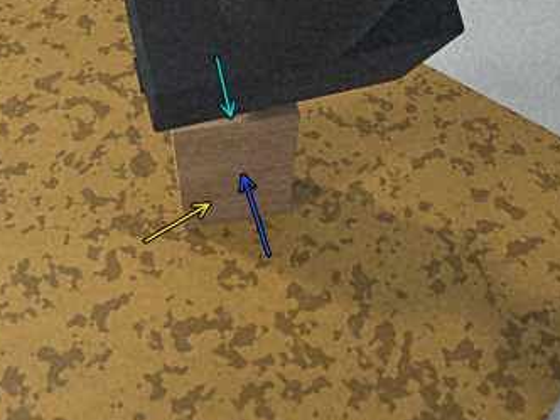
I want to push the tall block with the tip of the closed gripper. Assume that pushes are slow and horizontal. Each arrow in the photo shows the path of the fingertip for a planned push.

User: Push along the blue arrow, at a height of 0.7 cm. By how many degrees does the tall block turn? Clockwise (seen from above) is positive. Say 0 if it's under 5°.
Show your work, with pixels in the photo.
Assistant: The push goes from [269, 255] to [243, 176].
In the photo, it goes mostly up.
The center of mass is at [231, 153]. Projected to the push's height, it's at [232, 192].
The push's line passes right of the center of mass.
Pushing up, right of the center of mass, turns it counterclockwise.
Answer: -29
